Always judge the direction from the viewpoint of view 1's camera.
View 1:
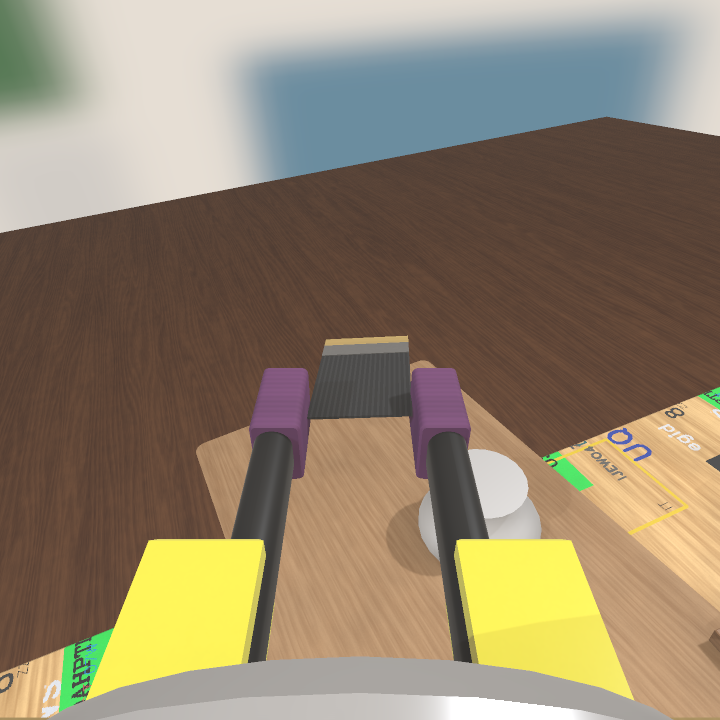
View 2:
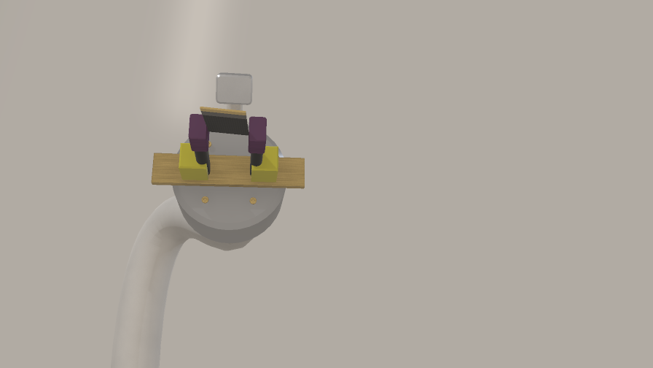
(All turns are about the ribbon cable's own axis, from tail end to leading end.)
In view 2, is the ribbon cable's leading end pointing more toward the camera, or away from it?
Toward
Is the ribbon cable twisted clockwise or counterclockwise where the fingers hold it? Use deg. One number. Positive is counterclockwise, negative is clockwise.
+5
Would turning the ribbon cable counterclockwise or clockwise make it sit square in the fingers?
Clockwise
